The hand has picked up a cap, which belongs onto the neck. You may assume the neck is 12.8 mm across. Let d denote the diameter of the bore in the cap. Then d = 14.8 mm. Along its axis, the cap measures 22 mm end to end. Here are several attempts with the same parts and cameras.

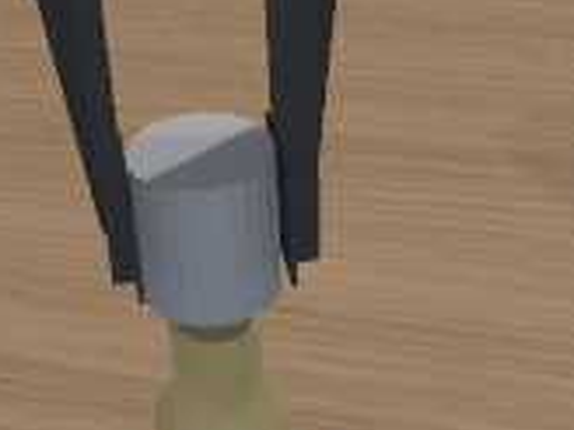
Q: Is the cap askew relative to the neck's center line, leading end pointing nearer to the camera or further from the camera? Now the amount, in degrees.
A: 0 deg
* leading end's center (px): (210, 283)

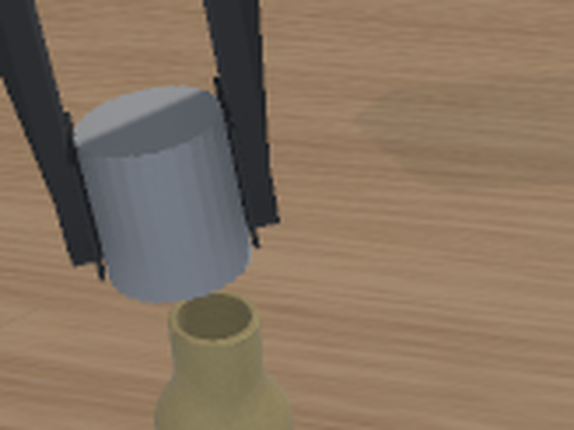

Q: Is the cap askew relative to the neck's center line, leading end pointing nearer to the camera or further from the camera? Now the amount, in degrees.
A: nearer, 5 deg
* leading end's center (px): (179, 262)

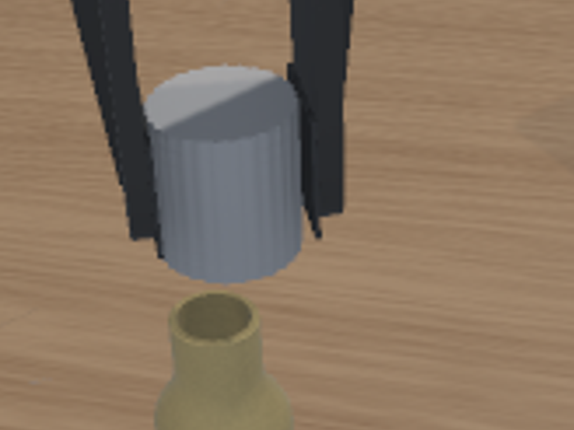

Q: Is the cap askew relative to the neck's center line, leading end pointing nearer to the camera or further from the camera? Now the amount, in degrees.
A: 0 deg
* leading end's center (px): (229, 240)

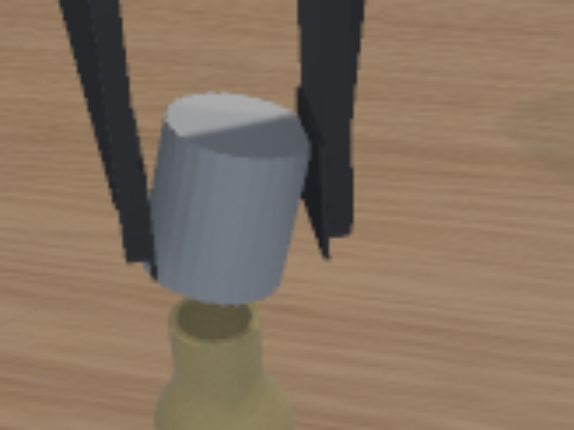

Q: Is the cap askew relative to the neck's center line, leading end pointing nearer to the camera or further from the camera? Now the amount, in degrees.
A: nearer, 5 deg
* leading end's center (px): (210, 266)
